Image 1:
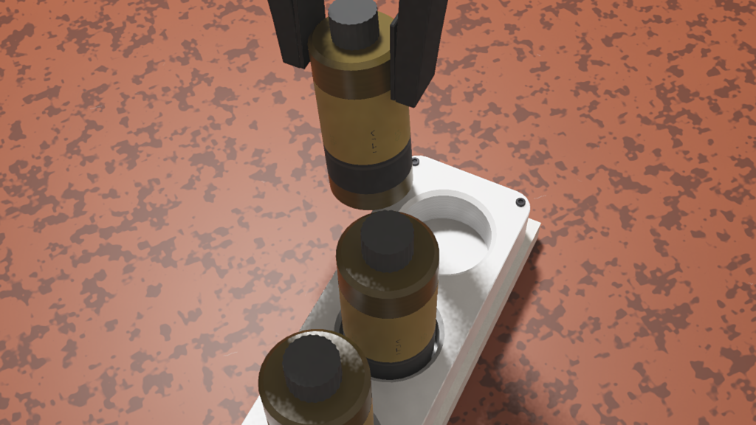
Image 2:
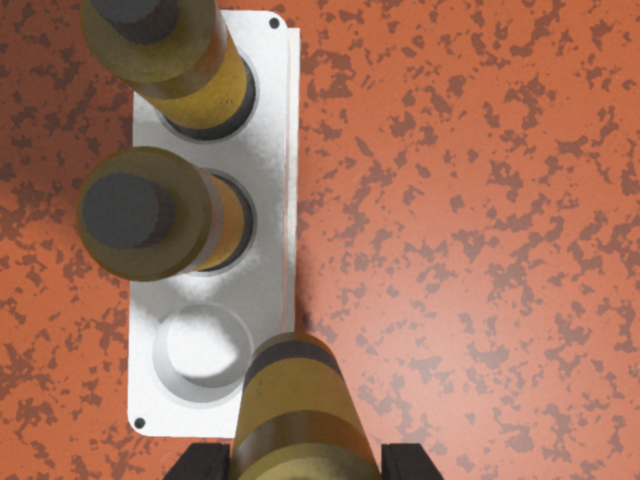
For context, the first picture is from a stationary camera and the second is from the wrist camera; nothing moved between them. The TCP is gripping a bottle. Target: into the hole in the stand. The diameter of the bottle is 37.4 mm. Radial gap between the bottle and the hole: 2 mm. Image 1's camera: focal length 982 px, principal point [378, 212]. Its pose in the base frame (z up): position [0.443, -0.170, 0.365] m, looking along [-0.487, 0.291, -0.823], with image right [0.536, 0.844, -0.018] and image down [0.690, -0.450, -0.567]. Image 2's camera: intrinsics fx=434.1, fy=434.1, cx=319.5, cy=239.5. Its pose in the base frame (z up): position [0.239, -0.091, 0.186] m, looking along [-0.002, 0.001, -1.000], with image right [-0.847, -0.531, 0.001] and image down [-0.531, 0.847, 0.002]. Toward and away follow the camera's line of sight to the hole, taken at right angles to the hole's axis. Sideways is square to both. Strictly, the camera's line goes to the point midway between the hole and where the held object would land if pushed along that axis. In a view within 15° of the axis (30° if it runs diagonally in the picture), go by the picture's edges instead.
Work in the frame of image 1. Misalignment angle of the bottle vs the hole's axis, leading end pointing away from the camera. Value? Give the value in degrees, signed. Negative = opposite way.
-7
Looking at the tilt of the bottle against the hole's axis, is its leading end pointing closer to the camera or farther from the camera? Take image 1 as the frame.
closer
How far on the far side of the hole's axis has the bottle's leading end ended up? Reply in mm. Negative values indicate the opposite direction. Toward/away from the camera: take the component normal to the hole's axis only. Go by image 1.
21.9
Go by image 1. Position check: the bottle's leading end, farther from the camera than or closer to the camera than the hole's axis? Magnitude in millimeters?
21.9 mm farther
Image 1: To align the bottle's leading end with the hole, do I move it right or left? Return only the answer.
right
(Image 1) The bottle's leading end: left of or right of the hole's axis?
left
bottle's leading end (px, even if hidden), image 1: [371, 182]
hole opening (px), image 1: [444, 231]
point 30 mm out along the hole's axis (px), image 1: [447, 191]
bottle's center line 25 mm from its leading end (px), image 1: [367, 141]
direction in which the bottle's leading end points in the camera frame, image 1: [0.07, 0.67, 0.74]
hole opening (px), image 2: [200, 354]
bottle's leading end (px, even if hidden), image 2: [292, 376]
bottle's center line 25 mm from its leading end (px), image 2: [295, 405]
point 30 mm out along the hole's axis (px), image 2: [175, 378]
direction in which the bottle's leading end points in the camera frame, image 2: [-0.10, -0.09, 0.99]
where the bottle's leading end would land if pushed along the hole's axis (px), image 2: [293, 371]
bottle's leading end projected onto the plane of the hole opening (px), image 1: [372, 189]
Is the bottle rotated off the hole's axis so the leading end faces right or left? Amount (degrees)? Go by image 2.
8° left
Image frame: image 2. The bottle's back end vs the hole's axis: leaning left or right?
right
